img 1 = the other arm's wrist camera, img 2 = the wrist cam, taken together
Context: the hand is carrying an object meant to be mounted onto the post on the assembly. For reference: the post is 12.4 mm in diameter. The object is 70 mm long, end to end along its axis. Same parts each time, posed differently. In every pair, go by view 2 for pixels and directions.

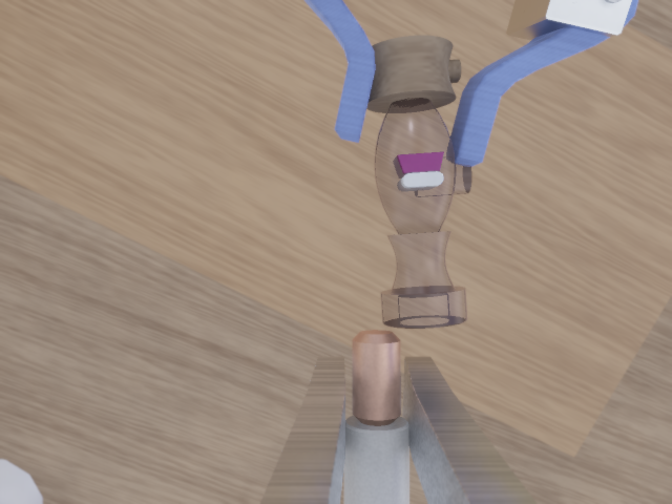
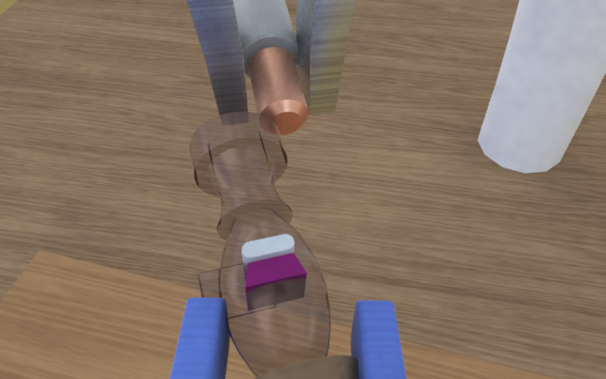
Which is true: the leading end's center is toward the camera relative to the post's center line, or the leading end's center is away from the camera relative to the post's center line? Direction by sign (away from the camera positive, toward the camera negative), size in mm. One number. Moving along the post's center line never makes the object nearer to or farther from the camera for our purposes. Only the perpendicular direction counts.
0.9
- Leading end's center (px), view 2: (235, 143)

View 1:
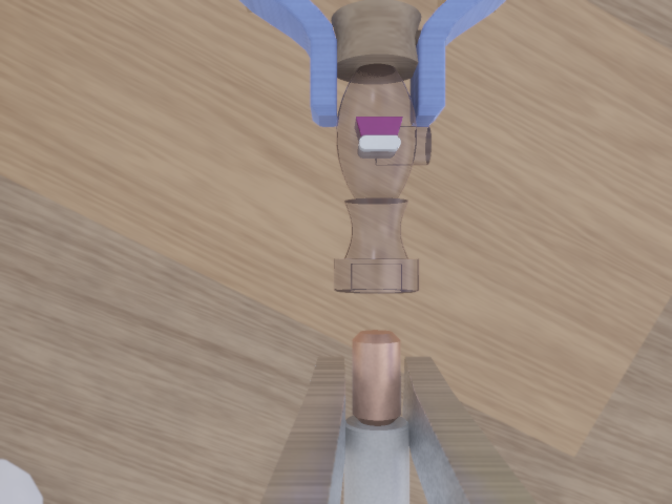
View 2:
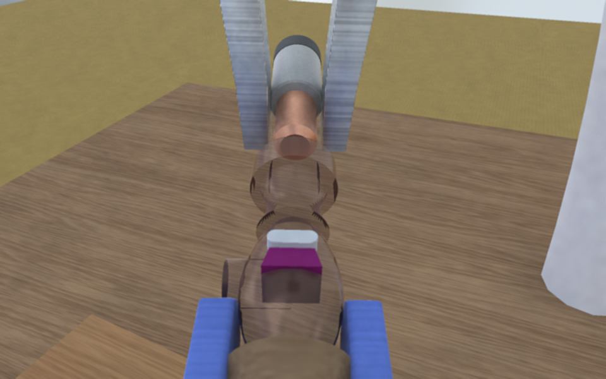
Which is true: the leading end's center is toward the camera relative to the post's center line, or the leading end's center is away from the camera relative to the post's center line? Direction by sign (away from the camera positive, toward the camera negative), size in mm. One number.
0.0
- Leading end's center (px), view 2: (294, 170)

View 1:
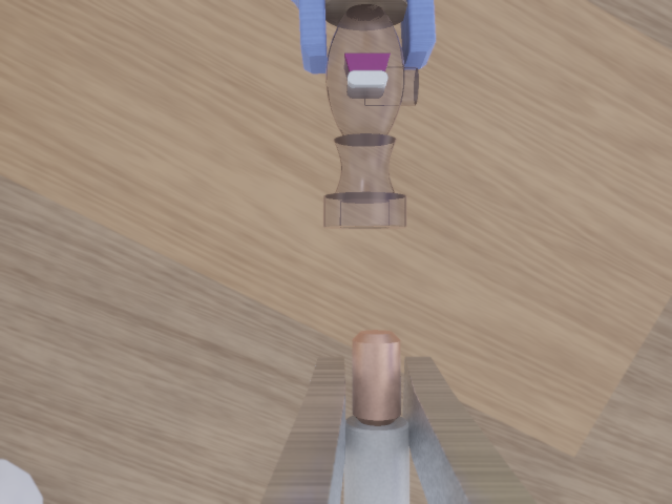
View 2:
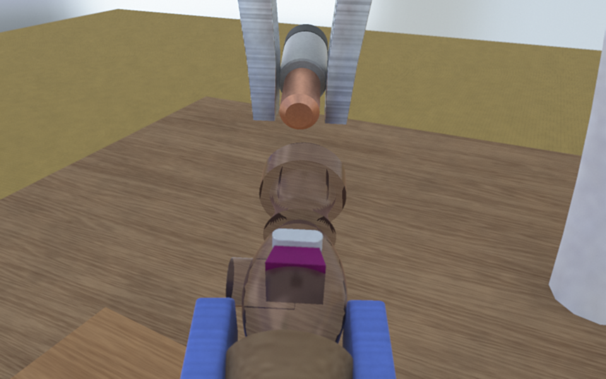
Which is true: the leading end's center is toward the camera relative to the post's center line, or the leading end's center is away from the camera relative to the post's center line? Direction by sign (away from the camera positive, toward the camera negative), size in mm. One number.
3.2
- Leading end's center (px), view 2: (304, 177)

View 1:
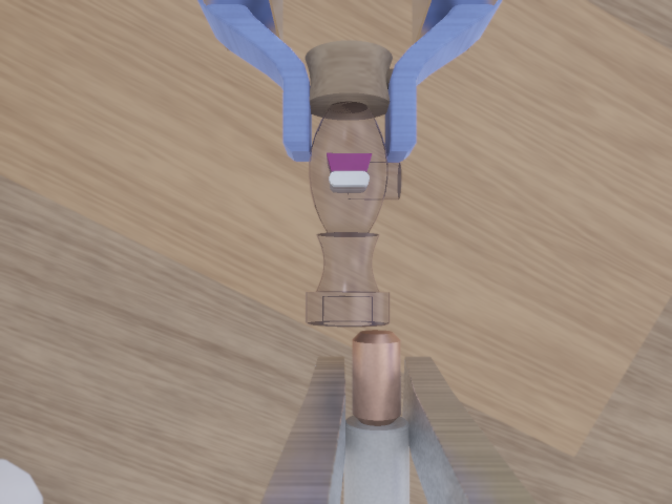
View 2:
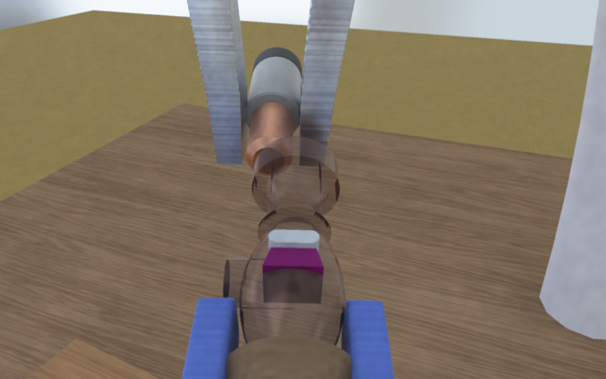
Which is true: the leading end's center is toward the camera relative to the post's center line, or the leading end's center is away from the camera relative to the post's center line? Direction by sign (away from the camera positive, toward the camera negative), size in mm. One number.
1.1
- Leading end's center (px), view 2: (296, 170)

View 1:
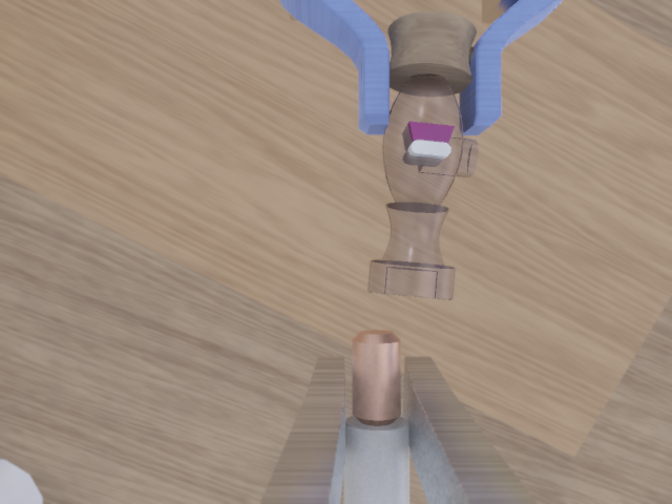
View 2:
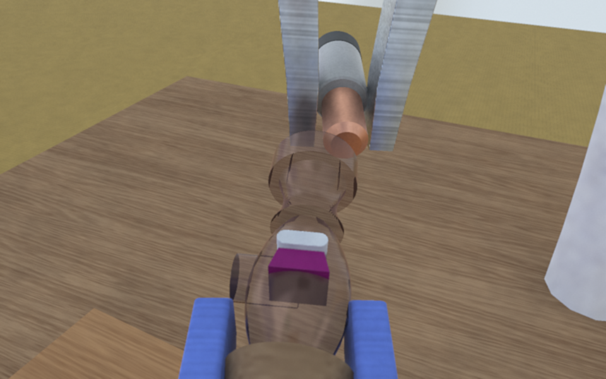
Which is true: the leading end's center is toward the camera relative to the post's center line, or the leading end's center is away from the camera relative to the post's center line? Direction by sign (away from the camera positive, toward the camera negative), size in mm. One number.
-1.2
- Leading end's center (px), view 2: (315, 164)
